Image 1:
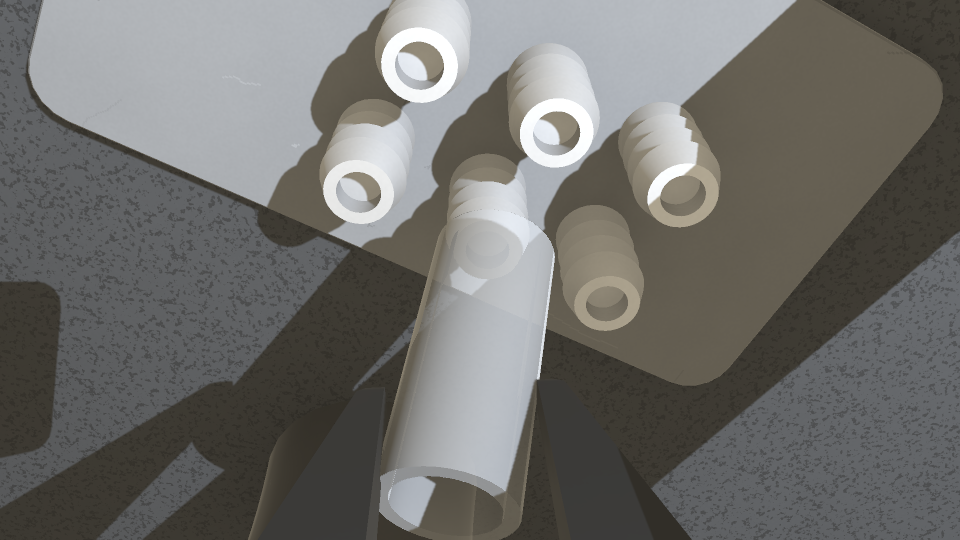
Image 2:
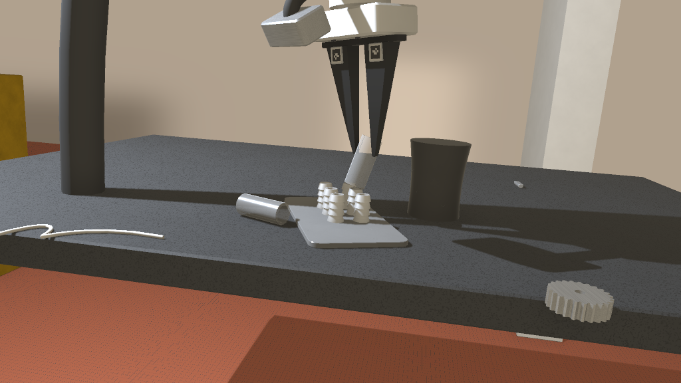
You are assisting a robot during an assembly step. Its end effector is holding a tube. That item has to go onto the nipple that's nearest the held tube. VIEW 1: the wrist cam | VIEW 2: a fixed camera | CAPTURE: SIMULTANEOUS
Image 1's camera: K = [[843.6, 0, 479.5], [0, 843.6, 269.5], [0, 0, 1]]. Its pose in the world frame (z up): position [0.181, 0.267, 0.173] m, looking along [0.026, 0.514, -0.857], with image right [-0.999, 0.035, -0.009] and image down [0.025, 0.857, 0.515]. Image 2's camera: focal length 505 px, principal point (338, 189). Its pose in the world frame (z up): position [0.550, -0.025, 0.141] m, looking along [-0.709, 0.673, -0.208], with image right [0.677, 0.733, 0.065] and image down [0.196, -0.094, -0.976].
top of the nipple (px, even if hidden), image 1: (487, 250)
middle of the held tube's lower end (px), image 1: (495, 252)
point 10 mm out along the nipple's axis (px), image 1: (487, 277)
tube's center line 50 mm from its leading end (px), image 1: (449, 490)
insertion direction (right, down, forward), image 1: [0.01, -0.51, 0.86]
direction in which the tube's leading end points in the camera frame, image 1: [0.15, -0.72, 0.68]
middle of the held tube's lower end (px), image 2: (354, 185)
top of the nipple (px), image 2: (356, 188)
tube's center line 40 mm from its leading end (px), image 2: (367, 149)
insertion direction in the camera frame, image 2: [-0.07, 0.98, 0.21]
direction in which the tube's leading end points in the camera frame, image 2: [-0.35, 0.93, 0.13]
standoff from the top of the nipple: 3.4 mm
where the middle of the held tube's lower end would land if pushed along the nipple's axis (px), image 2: (354, 188)
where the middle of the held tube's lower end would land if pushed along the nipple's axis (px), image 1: (495, 243)
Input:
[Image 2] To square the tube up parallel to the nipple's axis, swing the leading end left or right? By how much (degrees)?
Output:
right, 17°
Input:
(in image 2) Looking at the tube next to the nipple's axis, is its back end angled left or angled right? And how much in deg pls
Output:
right, 17°
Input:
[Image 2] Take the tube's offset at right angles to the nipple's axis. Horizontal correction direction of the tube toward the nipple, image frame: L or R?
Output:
R
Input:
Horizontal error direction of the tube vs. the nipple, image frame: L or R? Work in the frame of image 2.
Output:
L
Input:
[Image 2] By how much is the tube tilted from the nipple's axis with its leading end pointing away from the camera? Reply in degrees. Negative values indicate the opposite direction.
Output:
-5
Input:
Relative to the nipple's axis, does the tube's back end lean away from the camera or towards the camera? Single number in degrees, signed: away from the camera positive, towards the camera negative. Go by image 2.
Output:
5
